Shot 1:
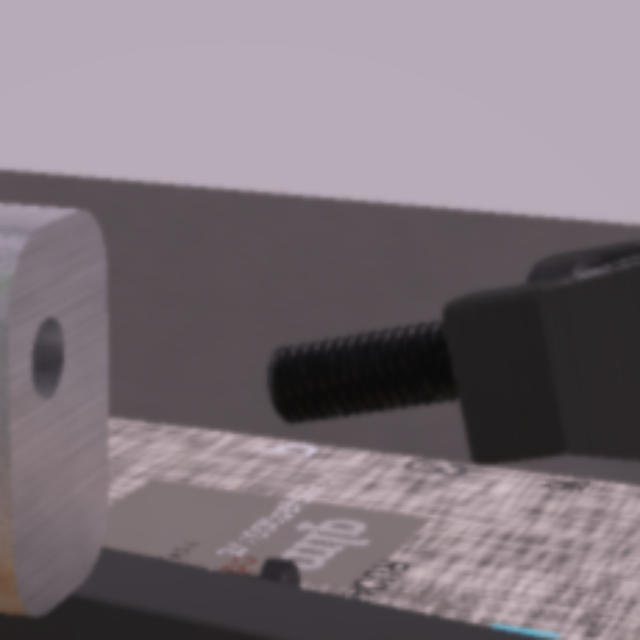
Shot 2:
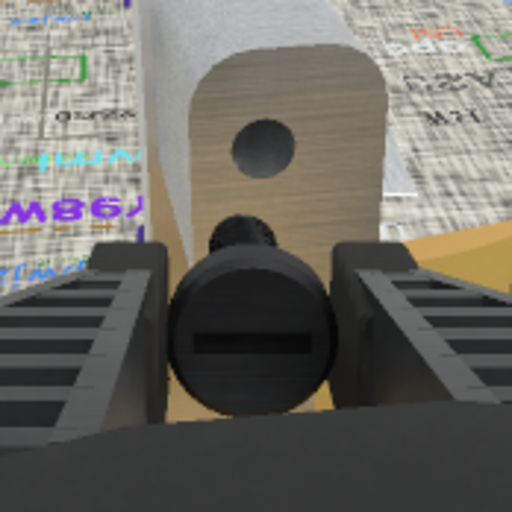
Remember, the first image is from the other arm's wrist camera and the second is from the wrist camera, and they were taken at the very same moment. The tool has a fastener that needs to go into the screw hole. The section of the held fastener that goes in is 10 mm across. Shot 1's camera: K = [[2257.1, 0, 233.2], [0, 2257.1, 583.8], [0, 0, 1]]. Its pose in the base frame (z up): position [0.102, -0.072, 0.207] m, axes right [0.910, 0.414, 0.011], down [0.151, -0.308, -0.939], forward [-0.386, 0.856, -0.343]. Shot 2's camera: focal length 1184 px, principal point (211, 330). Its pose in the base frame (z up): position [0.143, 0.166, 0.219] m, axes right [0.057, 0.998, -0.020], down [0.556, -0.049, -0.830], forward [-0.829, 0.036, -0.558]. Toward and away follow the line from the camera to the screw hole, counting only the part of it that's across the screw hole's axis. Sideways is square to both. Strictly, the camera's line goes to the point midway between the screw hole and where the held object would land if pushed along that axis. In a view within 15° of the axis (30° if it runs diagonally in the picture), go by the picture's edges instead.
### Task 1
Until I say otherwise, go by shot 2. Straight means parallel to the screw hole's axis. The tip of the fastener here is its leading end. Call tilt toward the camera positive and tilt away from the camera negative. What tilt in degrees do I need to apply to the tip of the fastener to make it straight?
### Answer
+17.6°
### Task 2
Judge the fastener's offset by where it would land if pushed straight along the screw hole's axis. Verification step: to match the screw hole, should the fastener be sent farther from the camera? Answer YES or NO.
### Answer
YES
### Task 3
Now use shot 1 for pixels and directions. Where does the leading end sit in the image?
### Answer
(285, 385)
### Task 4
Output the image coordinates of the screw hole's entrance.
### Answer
(48, 358)
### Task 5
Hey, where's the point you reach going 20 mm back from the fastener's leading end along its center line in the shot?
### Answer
(431, 363)
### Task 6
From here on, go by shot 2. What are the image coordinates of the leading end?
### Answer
(242, 246)
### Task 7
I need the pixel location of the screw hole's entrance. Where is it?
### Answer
(263, 149)
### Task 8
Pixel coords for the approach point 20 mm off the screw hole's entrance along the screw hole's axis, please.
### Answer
(288, 203)
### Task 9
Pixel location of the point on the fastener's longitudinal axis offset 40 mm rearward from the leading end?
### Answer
(251, 336)
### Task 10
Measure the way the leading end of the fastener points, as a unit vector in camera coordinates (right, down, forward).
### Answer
[0.00, -0.32, 0.95]
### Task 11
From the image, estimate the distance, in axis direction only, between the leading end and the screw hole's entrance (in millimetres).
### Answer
36.1 mm
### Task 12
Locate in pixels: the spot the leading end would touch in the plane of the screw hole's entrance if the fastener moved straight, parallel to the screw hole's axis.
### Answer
(203, 142)
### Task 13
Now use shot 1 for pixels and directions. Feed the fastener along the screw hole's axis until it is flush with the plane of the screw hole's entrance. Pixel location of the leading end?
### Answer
(16, 359)
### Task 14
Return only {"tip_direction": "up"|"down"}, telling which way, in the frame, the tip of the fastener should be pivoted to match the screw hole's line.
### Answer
{"tip_direction": "up"}
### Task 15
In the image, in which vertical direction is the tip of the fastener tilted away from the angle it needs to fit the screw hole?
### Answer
Down
